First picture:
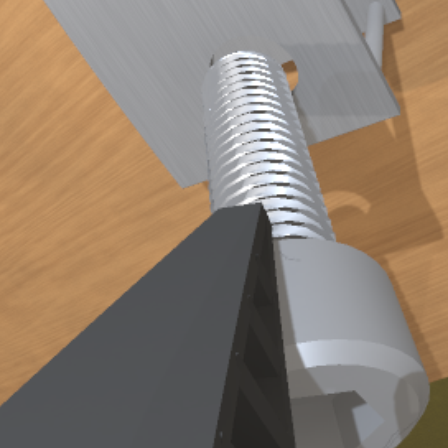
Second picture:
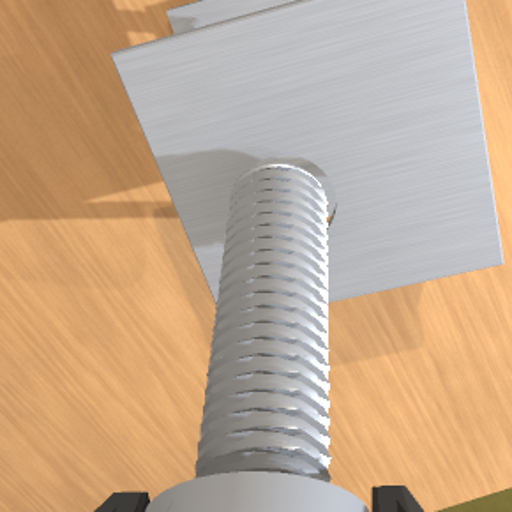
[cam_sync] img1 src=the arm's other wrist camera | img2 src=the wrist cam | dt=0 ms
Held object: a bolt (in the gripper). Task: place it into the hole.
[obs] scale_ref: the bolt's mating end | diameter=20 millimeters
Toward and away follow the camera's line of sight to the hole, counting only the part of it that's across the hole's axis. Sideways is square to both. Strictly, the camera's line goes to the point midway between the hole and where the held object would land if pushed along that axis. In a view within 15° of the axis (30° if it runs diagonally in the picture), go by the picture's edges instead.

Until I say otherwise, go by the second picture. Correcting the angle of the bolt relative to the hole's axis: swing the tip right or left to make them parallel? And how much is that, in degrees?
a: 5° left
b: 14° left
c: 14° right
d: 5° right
d
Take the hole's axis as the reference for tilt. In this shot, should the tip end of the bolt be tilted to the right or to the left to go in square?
It should be tilted to the right.
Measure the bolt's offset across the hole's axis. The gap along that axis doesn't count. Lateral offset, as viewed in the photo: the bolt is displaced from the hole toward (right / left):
Left
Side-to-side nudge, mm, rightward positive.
1.7 mm
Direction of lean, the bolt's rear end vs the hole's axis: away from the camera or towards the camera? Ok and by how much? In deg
away, 16°
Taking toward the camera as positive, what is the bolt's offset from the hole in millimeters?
1.6 mm
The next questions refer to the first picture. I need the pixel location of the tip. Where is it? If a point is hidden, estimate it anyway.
(244,87)
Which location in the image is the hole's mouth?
(253,75)
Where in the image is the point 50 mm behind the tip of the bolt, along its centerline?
(271,233)
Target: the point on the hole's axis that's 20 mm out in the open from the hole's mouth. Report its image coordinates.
(235,128)
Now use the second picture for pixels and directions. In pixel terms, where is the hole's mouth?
(287,202)
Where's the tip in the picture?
(279,199)
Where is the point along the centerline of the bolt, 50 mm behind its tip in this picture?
(266,407)
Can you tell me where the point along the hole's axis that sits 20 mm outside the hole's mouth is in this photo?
(279,246)
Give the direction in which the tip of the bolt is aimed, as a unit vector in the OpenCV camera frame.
[-0.03, -0.76, 0.65]
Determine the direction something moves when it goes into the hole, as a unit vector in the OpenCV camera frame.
[-0.01, -0.54, 0.84]
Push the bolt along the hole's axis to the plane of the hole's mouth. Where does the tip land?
(280,194)
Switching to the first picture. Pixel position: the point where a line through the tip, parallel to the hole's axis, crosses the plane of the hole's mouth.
(247,81)
